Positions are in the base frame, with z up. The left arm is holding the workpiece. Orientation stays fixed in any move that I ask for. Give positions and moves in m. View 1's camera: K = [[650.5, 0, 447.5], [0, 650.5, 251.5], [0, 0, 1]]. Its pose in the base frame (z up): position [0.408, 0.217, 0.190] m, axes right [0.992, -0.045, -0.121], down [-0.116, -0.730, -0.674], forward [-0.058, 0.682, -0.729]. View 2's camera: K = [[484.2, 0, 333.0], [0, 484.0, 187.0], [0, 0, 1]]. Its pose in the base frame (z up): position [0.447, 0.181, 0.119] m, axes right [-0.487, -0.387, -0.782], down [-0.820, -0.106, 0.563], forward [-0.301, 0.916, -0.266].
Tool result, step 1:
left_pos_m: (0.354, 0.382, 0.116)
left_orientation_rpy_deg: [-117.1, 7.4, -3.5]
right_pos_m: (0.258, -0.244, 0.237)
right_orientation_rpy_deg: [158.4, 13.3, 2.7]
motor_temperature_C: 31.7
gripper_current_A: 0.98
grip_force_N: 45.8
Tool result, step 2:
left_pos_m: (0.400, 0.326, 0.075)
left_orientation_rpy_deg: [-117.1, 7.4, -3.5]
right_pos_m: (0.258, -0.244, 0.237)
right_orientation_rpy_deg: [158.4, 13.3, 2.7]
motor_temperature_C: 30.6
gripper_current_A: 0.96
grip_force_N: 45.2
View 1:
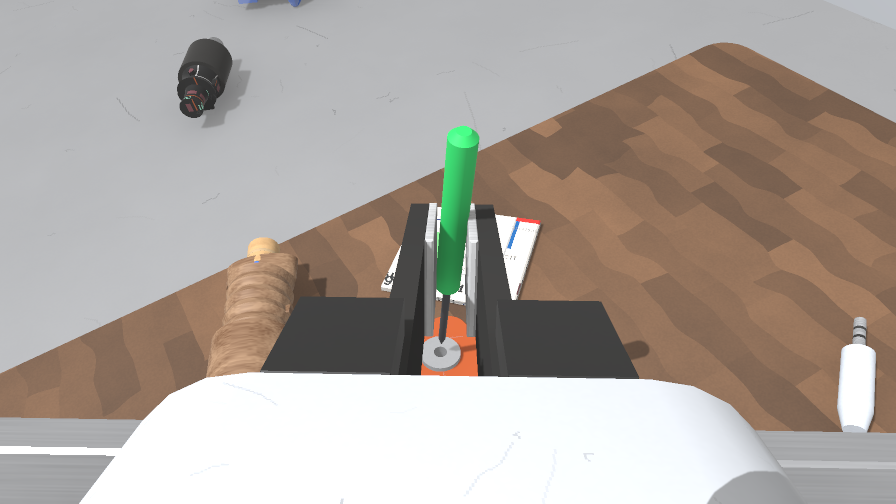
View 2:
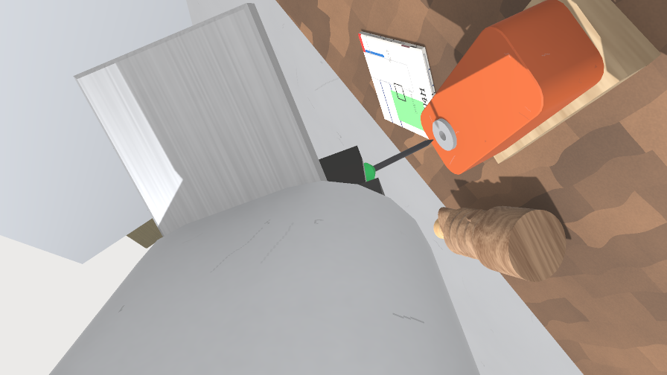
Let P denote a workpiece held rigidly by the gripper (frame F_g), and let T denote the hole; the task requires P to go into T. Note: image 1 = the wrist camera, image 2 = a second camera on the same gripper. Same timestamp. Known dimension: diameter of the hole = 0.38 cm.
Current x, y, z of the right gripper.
(0.258, -0.244, 0.237)
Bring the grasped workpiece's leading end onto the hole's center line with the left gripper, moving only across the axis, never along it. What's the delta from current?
(0.000, 0.000, 0.000)
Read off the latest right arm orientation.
[158.4, 13.3, 2.7]
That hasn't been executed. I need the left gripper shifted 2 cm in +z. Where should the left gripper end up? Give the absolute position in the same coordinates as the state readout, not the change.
(0.400, 0.326, 0.095)
